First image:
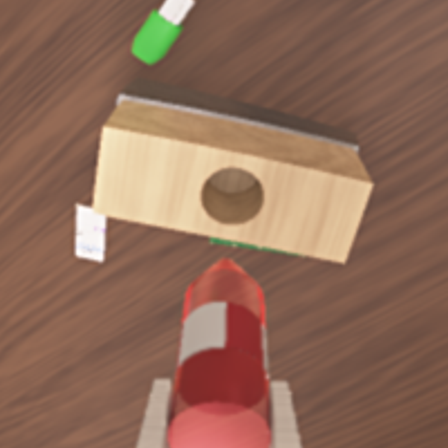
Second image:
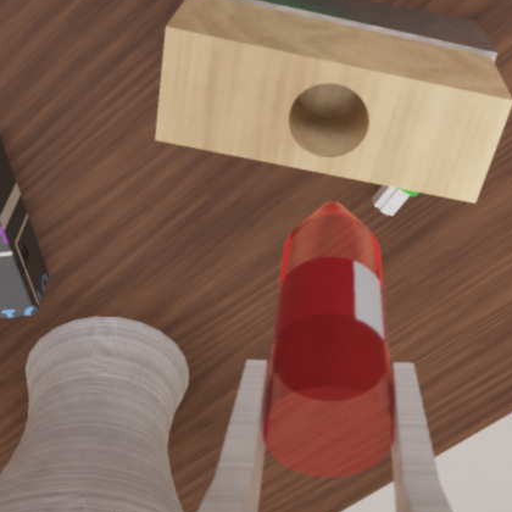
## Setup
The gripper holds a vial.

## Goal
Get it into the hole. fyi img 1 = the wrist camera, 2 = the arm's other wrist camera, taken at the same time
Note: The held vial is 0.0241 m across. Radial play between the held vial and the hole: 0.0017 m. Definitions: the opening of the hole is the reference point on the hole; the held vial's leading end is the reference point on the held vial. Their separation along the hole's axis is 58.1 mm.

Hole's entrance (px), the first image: (232, 196)
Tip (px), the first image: (225, 266)
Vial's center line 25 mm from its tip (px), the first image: (224, 308)
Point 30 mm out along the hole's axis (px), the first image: (232, 229)
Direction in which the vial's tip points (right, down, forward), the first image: [0.02, -0.52, 0.85]
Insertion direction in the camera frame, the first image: [0.02, -0.52, 0.85]
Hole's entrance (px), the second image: (328, 121)
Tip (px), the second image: (332, 210)
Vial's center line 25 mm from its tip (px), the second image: (331, 264)
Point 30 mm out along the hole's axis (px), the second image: (327, 161)
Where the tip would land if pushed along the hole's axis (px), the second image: (334, 123)
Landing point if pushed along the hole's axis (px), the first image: (227, 195)

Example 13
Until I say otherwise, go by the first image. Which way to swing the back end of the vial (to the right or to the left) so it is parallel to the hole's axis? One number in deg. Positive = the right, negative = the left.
0.3

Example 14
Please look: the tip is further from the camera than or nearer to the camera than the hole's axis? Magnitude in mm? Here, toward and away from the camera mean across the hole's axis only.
1 mm nearer

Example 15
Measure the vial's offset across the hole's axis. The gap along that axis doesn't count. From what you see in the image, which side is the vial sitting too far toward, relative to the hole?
The left

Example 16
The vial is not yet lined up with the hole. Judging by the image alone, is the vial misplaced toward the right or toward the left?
Toward the left
